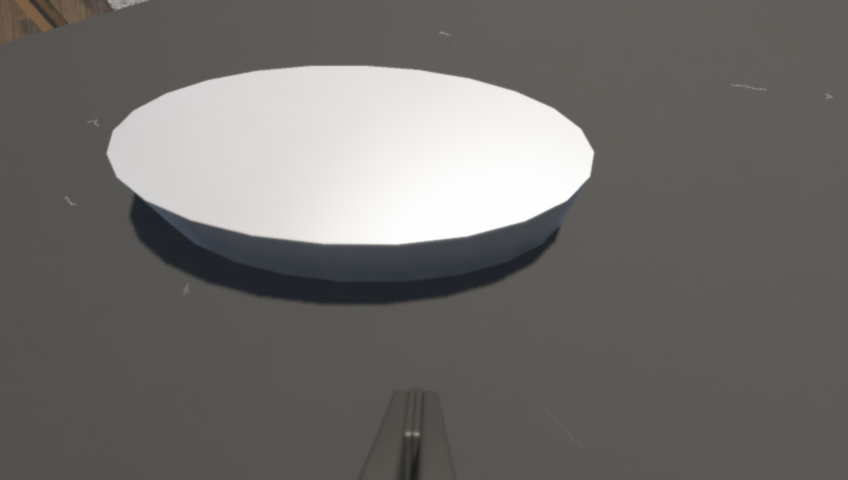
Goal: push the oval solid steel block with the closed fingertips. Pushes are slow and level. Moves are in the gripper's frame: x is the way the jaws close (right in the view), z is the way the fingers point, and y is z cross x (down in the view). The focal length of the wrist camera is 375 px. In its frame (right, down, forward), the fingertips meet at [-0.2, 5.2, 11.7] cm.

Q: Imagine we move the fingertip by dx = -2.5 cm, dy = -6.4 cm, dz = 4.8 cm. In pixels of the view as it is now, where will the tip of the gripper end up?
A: [364, 196]

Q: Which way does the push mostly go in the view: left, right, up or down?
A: up

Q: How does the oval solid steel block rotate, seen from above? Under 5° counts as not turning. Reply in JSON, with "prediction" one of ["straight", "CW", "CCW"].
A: {"prediction": "straight"}
